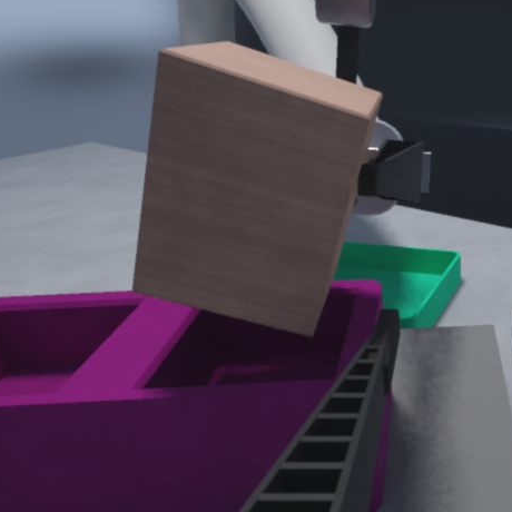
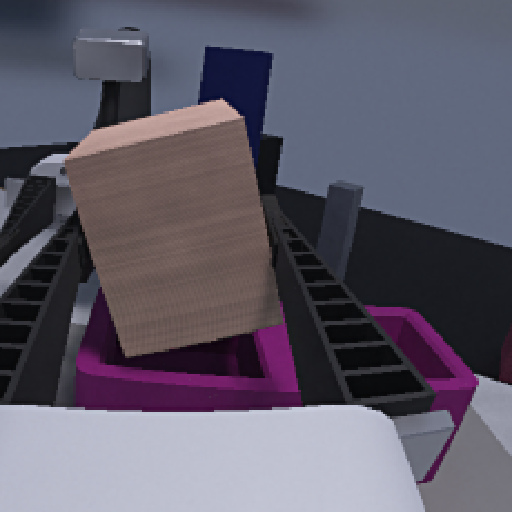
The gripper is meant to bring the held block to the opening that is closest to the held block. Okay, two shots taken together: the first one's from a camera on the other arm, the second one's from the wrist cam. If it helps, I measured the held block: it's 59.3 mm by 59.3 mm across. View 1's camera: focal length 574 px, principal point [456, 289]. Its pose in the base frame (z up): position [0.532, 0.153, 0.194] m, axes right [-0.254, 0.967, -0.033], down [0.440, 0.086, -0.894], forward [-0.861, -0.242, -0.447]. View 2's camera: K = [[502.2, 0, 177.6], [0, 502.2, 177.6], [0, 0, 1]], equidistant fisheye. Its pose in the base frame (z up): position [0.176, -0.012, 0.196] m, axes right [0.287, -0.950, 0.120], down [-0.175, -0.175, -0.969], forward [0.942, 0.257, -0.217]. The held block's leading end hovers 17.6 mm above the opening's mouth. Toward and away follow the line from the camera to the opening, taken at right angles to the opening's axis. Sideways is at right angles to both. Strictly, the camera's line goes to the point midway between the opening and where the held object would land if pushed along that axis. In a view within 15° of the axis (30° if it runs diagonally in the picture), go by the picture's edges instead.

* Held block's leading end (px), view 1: [248, 280]
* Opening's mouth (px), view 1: [262, 331]
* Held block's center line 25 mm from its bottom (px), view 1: [260, 220]
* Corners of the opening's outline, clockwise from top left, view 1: [206, 296], [355, 289], [333, 375], [139, 385]
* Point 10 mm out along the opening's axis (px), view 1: [257, 308]
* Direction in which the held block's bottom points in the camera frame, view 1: [-0.32, 0.87, 0.39]
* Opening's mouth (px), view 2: [184, 330]
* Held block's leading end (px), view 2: [200, 305]
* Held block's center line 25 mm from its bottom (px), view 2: [186, 252]
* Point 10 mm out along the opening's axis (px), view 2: [187, 310]
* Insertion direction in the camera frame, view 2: [-0.12, 0.97, 0.22]
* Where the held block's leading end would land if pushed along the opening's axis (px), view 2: [194, 341]
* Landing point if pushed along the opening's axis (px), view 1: [257, 320]

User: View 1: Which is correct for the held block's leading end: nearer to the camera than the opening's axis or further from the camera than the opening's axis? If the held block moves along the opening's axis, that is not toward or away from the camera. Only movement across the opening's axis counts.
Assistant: Further

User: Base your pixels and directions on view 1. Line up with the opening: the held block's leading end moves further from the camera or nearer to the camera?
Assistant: Nearer

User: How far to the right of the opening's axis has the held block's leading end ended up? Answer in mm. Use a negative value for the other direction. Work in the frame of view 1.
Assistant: -1

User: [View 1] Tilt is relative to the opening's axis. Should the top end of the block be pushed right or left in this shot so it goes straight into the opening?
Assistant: Left.

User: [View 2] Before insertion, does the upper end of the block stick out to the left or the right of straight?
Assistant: left

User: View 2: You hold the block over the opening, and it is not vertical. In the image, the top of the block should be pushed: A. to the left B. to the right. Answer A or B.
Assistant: B

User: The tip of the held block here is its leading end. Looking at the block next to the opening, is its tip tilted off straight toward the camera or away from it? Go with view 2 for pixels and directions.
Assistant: Its tip is tilted off away from the camera.

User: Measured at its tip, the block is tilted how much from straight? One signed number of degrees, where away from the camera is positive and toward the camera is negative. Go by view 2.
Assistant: +4°
